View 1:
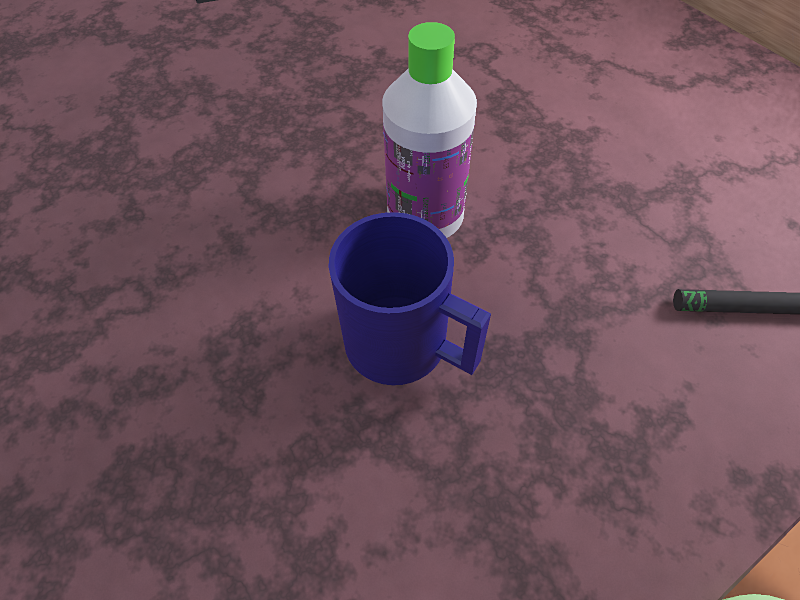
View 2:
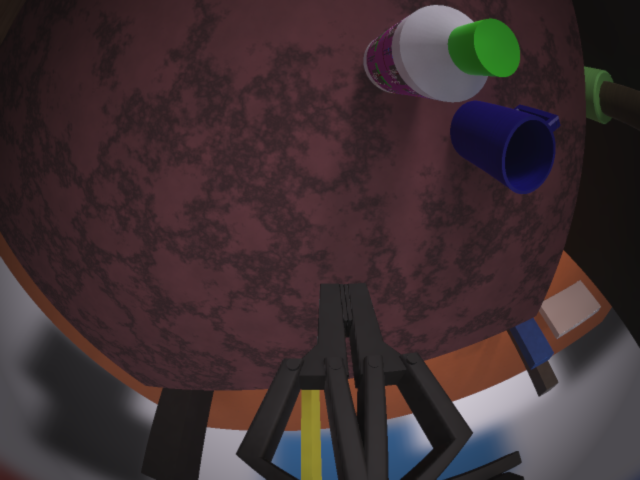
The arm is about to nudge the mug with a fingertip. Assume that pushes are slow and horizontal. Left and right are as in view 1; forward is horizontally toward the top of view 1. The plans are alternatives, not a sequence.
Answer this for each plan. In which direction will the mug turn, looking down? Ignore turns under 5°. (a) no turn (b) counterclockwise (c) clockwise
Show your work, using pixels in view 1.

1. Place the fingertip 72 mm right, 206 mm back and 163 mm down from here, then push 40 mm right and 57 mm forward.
Center of mass: (401, 312)
Path: (332, 409) to (394, 333)
Looking along the push, its line passes 6 mm left of the center of mass.
Pushing on the left turns it clockwise.
Answer: c

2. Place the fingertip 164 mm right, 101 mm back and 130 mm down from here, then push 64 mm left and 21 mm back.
Center of mass: (401, 312)
Path: (467, 250) to (376, 274)
Looking along the push, its line passes 33 mm right of the center of mass.
Pushing on the right turns it counterclockwise.
Answer: b
